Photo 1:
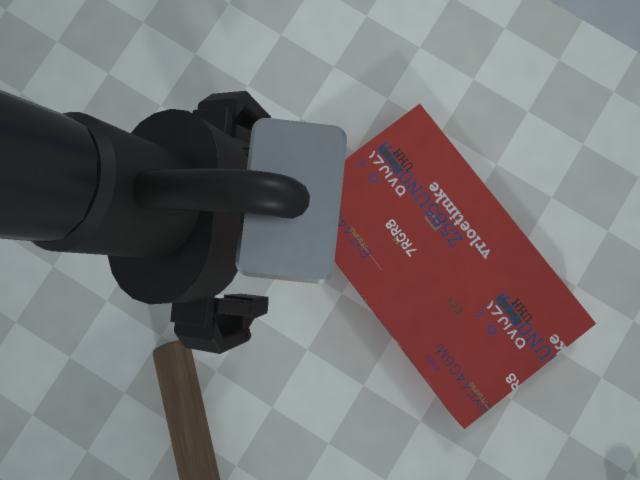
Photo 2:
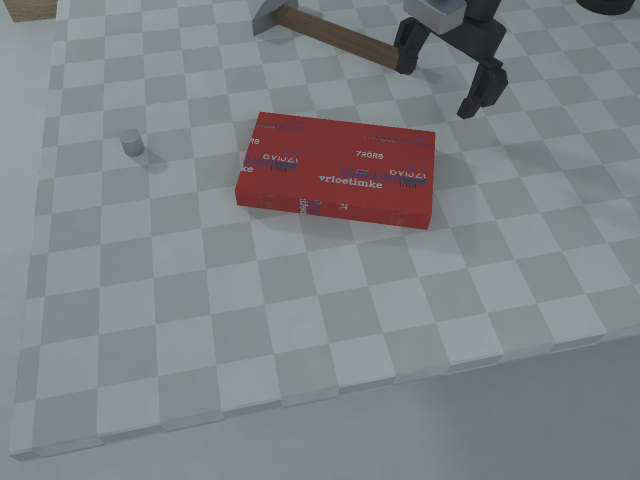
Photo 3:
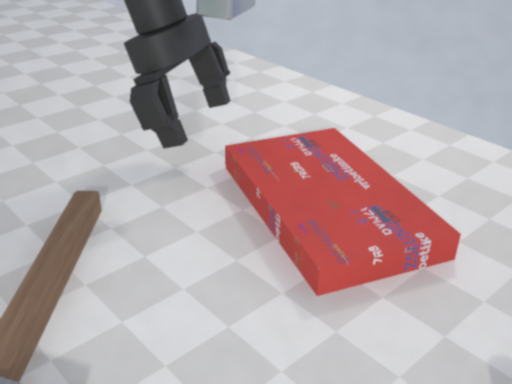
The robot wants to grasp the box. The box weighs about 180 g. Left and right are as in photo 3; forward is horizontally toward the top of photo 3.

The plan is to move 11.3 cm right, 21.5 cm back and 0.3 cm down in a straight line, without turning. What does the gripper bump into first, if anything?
Nothing
